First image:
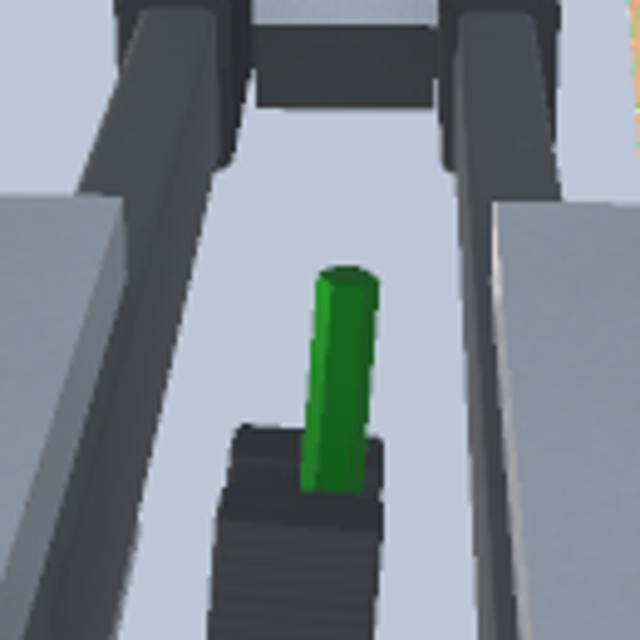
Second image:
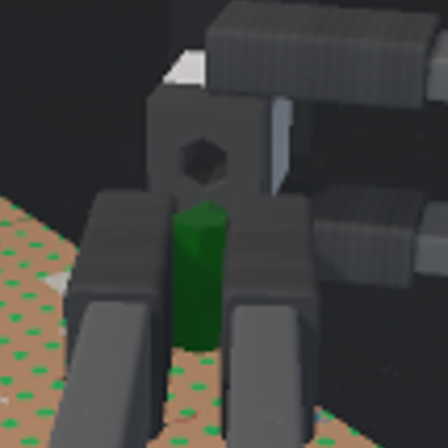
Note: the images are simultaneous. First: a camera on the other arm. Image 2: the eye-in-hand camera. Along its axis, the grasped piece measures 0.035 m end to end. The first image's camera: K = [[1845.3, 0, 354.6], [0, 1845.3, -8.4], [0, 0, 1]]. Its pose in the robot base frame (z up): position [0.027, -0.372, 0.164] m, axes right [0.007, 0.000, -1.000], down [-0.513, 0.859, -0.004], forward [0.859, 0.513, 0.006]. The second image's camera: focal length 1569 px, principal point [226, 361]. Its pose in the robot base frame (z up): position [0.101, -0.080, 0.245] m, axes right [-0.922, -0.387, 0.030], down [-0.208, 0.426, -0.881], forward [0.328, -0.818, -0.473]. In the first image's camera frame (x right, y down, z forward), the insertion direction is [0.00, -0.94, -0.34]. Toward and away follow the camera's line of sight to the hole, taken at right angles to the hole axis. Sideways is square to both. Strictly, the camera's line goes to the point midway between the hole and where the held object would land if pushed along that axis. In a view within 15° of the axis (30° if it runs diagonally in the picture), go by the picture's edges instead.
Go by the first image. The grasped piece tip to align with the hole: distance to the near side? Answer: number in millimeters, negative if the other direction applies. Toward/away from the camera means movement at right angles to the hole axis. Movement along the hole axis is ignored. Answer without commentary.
-5
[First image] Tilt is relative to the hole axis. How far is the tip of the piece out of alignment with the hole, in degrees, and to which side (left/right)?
5 degrees, right
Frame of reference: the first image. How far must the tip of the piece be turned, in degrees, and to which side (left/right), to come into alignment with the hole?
5 degrees, left
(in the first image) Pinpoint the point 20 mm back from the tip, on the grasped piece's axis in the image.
[333, 460]
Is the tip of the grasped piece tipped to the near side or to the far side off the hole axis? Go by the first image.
far side
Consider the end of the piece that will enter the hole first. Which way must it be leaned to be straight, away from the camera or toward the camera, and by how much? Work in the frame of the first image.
Toward the camera, 10°
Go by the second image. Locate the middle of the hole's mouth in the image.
[203, 164]
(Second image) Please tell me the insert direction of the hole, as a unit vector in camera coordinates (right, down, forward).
[0.21, -0.46, 0.87]
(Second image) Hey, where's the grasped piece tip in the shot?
[208, 222]
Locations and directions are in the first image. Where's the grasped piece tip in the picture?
[348, 273]
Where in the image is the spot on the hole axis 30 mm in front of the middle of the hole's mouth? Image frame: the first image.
[348, 340]
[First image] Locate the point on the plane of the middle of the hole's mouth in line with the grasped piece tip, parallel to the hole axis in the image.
[349, 97]
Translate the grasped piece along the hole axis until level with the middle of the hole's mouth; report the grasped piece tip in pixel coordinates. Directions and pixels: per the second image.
[238, 169]
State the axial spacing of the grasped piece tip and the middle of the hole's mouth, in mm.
19 mm
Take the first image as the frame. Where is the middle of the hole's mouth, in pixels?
[348, 77]
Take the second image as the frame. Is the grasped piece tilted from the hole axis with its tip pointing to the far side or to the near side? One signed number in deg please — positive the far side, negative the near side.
+9
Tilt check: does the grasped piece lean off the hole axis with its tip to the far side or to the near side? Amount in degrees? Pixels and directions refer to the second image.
far side, 9°
